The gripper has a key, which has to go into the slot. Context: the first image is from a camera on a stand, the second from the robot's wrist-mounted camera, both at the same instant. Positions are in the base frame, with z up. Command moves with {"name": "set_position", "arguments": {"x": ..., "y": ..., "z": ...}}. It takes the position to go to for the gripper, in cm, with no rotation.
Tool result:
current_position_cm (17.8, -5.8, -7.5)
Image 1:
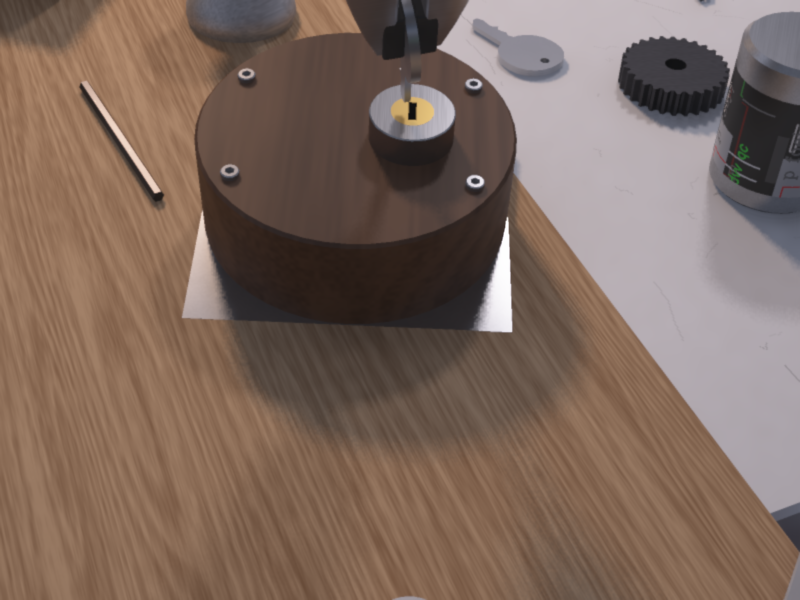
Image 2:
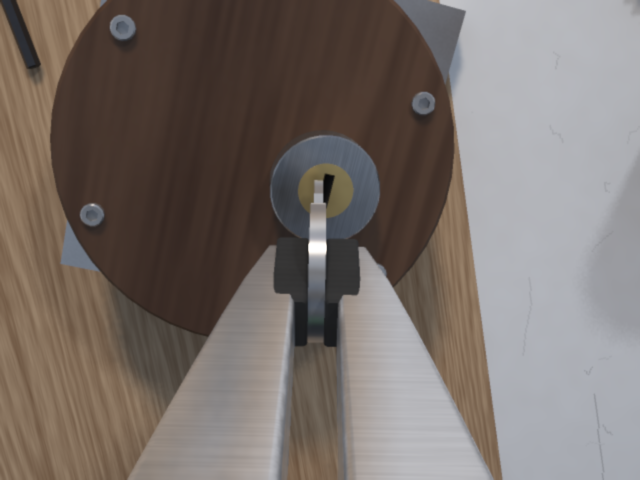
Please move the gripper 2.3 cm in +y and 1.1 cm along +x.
{"name": "set_position", "arguments": {"x": 18.9, "y": -3.5, "z": -7.5}}
